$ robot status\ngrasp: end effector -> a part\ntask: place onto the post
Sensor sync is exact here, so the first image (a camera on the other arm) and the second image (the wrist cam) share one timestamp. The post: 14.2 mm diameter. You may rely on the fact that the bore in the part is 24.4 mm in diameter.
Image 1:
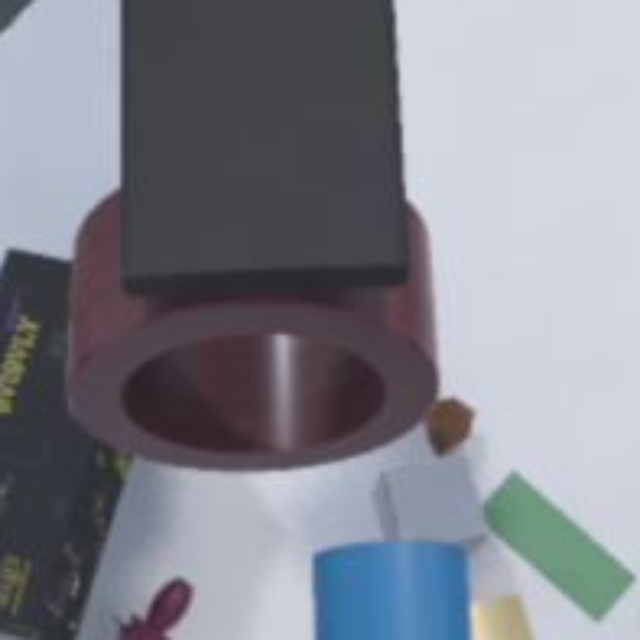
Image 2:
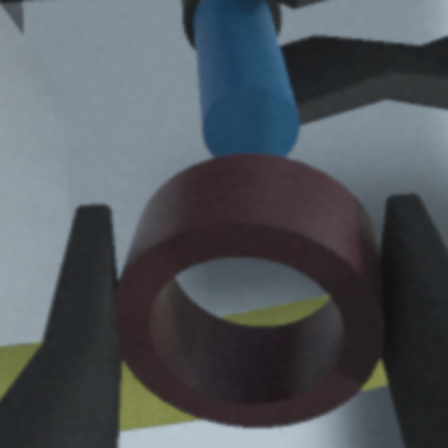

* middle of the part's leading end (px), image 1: (253, 398)
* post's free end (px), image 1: (389, 555)
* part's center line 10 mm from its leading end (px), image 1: (252, 307)
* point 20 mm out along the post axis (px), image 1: (380, 348)
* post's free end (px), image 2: (251, 129)
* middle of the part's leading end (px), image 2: (256, 259)
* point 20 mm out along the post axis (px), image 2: (263, 207)
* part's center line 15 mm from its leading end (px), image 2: (246, 331)
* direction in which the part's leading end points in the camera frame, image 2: [0.11, -0.61, 0.79]
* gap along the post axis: 15.5 mm
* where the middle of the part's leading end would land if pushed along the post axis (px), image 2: (247, 197)
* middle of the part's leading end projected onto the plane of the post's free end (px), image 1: (259, 561)
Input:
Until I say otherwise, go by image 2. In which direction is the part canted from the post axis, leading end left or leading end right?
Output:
right
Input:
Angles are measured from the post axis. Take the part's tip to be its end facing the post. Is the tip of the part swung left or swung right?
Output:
It's swung right.
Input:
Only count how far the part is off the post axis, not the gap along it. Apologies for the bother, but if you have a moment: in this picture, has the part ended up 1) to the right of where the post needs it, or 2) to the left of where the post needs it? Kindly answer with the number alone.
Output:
2
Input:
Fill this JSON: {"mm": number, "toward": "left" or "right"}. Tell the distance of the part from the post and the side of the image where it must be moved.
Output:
{"mm": 2.0, "toward": "right"}
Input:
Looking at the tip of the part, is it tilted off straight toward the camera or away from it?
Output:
Away
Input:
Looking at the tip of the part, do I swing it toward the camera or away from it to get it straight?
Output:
Toward
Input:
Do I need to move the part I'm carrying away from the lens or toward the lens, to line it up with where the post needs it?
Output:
I need to move it toward the lens.
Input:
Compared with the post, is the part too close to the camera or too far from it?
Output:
Too far
